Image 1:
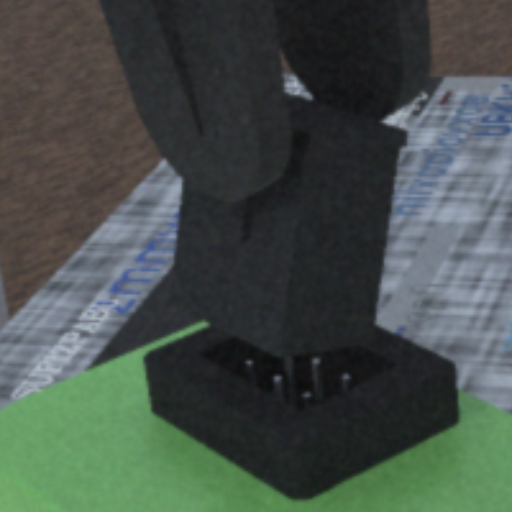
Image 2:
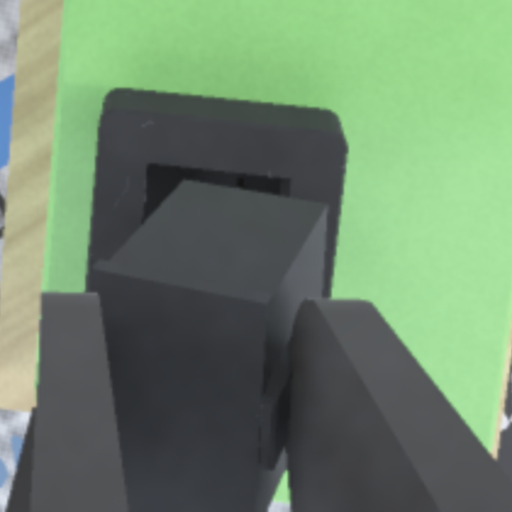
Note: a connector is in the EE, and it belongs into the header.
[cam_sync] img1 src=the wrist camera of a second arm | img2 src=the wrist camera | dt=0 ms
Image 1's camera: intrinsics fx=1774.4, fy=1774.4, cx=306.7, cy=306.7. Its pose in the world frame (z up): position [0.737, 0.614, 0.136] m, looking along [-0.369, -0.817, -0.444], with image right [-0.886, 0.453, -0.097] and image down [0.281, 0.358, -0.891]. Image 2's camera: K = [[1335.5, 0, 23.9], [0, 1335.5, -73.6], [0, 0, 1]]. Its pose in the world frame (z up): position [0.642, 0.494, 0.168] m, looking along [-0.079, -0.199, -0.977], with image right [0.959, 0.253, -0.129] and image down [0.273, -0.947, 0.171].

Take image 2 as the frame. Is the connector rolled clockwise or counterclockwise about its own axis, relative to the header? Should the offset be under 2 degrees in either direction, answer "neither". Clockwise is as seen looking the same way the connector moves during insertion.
counterclockwise
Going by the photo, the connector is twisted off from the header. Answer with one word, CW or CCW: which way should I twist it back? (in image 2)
CW
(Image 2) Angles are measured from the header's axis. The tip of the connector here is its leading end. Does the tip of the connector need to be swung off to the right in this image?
No.
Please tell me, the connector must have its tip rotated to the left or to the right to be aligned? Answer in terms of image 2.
To the left.
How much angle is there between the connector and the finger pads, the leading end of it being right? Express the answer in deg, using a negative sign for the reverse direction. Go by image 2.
23
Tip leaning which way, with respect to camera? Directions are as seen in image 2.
Away from the camera.
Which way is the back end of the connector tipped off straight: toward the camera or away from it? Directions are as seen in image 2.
The back end is tipped toward the camera.
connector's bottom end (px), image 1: [269, 325]
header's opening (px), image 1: [295, 358]
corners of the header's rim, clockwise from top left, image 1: [196, 352], [291, 311], [398, 365], [301, 411]
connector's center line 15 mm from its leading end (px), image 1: [284, 204]
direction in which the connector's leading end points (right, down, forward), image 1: [-0.12, 0.95, 0.28]
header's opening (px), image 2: [209, 266]
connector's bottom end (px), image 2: [249, 289]
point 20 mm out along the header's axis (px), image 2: [210, 358]
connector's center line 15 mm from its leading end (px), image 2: [208, 354]
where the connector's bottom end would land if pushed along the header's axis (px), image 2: [247, 262]
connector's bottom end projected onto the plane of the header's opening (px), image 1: [275, 373]
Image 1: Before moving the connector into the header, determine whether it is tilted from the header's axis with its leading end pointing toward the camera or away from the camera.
toward
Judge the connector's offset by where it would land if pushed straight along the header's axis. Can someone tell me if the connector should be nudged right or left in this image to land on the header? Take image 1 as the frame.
It should be nudged right.
